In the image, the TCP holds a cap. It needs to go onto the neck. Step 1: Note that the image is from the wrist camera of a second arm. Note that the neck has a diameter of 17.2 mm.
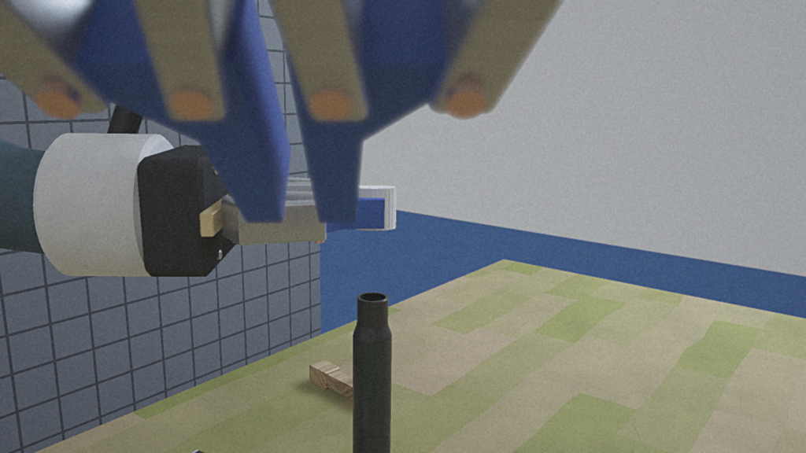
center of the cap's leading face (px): (373, 227)
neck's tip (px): (372, 296)
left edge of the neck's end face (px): (356, 296)
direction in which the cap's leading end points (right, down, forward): [-0.01, 0.99, 0.14]
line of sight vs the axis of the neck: 71 deg
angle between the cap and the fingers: 90 deg
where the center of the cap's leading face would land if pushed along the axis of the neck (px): (372, 299)
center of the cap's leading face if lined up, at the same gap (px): (373, 225)
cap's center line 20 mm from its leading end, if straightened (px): (373, 189)
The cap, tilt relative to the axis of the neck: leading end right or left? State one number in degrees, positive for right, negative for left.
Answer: 0
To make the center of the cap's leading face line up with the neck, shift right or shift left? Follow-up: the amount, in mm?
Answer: 0.0 mm
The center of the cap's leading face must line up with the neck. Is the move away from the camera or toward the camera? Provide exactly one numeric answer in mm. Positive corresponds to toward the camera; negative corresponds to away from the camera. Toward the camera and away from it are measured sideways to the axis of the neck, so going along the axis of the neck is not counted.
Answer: -4.2
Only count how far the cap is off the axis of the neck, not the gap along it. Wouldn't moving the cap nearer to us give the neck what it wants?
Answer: No
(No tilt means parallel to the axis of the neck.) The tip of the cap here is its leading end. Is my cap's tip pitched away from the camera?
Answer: No.
